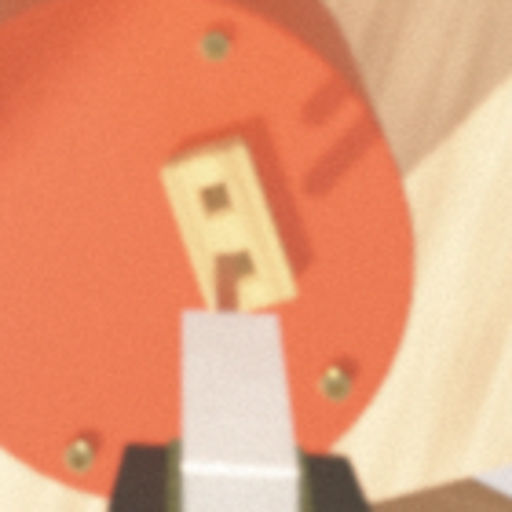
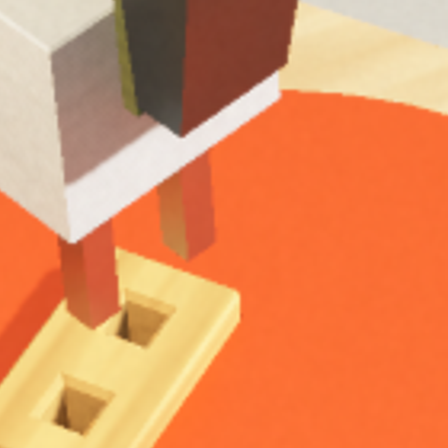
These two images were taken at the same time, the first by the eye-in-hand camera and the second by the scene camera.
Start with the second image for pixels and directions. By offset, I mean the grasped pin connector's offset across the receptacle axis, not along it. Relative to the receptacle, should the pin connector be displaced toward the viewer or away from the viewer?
Toward the viewer

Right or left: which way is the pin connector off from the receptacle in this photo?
It's off to the right.

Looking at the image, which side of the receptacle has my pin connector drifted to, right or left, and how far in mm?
Right, 4.3 mm

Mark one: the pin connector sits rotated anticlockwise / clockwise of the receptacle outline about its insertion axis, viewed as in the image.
clockwise
